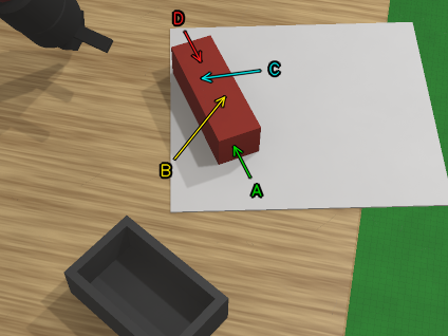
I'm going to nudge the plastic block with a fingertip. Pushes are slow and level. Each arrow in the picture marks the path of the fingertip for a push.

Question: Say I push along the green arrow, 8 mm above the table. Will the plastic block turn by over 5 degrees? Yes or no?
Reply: No
